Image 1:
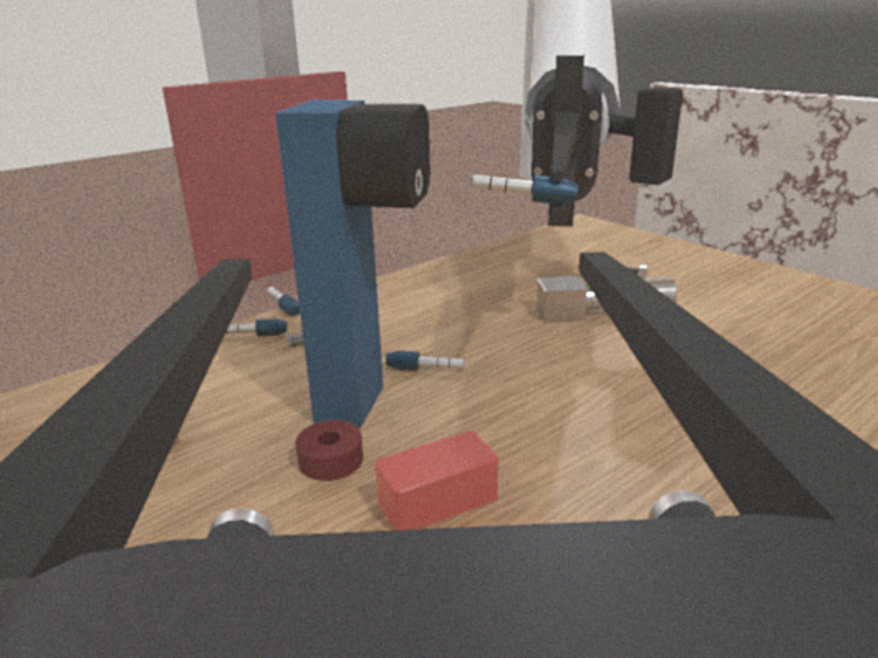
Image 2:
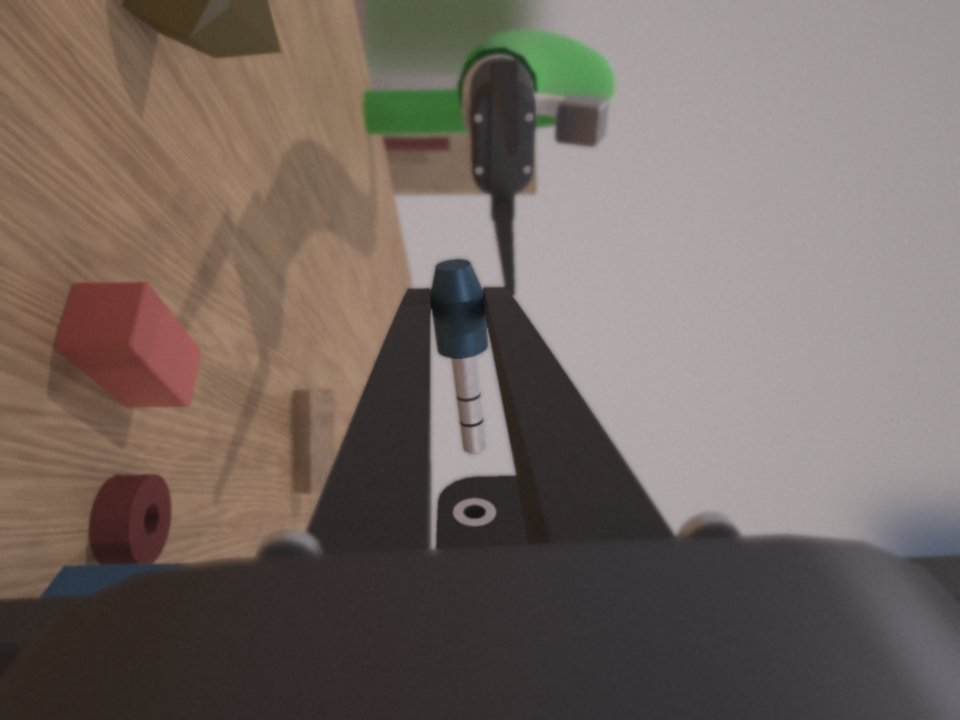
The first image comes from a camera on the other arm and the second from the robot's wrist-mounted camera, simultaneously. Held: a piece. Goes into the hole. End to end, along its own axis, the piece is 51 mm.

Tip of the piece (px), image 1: [471, 181]
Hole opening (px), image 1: [418, 182]
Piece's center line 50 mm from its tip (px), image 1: [575, 193]
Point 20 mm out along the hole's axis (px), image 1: [459, 183]
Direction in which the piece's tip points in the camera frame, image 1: [-0.98, -0.15, 0.13]
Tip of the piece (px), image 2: [474, 449]
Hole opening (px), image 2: [474, 511]
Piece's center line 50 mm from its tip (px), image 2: [453, 268]
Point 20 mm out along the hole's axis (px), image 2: [474, 453]
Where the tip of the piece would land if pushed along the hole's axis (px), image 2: [474, 525]
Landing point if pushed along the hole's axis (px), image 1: [421, 179]

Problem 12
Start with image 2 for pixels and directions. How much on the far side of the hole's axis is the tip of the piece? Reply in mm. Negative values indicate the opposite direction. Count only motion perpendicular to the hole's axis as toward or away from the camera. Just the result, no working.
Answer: -6.0

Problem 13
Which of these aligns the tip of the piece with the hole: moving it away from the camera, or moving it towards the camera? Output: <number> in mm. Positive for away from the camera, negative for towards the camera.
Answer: +6.0

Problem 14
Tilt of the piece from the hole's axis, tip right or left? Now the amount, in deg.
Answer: Right, 6 degrees

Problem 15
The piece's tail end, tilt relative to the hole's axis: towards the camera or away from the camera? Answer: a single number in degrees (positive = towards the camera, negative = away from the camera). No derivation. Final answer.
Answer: +2

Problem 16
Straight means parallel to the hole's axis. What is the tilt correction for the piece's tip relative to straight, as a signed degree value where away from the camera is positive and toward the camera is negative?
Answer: -2°

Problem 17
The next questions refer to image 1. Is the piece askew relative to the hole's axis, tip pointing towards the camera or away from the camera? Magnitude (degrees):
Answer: Towards, 3 degrees

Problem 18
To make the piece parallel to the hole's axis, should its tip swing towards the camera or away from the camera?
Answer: Away
